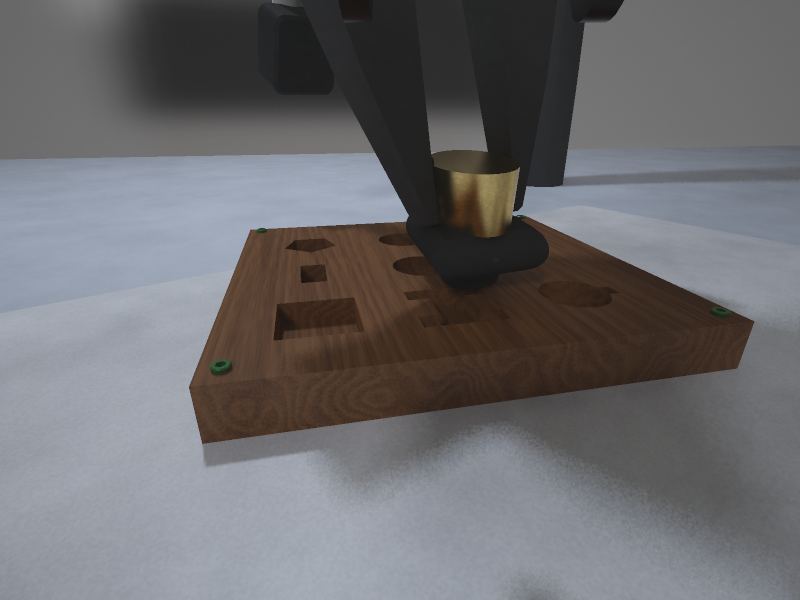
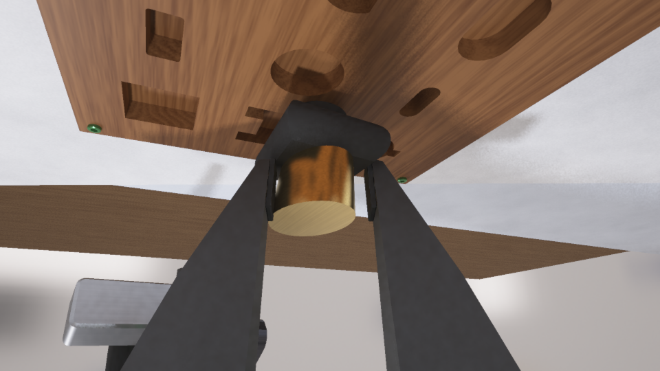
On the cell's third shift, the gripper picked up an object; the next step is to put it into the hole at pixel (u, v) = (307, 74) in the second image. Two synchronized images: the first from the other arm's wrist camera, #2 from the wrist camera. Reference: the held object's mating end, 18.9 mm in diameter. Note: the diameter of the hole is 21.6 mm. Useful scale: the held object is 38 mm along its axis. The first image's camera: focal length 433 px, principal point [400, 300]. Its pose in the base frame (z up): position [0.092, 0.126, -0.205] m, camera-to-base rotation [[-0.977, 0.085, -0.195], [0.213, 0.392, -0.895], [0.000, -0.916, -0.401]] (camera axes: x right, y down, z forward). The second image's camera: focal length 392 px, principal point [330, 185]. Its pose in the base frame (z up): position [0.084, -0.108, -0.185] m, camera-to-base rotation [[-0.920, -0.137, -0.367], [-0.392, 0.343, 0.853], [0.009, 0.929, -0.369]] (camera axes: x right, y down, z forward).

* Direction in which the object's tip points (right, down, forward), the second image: [0.08, -0.93, 0.36]
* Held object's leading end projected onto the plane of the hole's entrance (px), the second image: [320, 113]
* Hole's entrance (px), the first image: [422, 265]
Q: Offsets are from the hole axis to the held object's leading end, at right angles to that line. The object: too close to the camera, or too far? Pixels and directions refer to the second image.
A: Too far
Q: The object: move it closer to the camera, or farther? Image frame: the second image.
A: Closer
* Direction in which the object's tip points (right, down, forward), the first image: [0.07, 0.89, 0.45]
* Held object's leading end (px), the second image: [320, 115]
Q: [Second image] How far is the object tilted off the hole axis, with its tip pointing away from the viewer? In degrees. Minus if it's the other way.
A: -0.7
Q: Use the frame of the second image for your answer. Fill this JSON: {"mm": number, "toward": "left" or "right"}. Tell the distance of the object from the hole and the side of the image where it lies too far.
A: {"mm": 4, "toward": "right"}
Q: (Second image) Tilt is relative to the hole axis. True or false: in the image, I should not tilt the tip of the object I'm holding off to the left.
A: False
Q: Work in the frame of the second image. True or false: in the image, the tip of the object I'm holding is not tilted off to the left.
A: True
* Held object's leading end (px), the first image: [469, 277]
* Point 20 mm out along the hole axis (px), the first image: [423, 210]
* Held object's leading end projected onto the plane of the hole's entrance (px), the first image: [469, 280]
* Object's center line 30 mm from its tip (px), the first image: [469, 186]
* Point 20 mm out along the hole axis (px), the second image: [306, 134]
